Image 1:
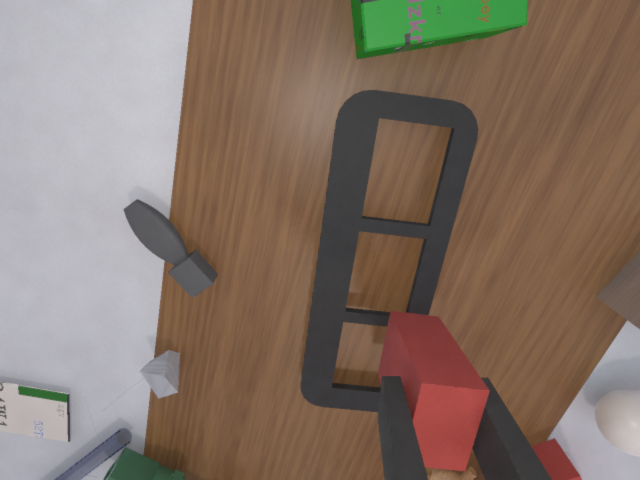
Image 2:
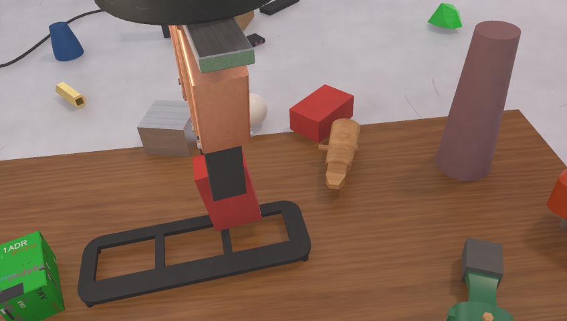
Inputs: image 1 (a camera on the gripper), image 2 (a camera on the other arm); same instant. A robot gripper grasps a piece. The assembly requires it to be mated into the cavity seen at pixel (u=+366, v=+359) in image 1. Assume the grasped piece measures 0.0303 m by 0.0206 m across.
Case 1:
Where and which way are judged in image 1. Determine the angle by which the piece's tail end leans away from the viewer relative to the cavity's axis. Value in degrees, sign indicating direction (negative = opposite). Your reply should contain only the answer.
-6
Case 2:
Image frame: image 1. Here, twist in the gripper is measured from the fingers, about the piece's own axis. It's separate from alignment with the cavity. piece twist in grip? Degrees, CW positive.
+7°
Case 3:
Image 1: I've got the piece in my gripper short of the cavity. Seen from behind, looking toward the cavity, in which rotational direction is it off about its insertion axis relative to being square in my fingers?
Clockwise
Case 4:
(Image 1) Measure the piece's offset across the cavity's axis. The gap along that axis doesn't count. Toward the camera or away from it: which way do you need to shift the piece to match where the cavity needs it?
Away
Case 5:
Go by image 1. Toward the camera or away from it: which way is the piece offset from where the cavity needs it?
Toward
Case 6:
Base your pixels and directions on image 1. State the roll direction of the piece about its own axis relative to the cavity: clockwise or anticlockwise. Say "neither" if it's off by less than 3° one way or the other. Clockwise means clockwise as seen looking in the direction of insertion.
neither
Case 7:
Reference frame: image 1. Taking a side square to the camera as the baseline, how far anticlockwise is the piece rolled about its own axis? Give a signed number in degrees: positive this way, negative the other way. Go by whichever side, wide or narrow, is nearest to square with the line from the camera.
-32
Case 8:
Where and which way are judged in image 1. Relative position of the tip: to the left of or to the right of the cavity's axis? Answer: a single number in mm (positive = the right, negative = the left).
+18.7
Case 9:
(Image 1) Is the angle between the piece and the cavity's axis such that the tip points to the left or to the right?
left
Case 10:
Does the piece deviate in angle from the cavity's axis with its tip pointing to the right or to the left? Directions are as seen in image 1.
left
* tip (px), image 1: (407, 345)
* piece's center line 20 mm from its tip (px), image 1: (420, 374)
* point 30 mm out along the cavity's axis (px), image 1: (376, 414)
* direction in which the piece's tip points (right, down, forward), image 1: [-0.01, -0.27, 0.96]
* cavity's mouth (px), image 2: (258, 230)
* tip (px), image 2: (237, 214)
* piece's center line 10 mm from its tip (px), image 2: (233, 203)
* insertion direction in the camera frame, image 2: [0.06, 0.75, 0.65]
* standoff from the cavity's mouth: 1.9 mm
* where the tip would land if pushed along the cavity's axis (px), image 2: (237, 215)
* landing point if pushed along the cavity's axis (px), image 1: (406, 342)
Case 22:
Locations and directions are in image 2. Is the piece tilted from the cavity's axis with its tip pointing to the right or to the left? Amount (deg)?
6° right
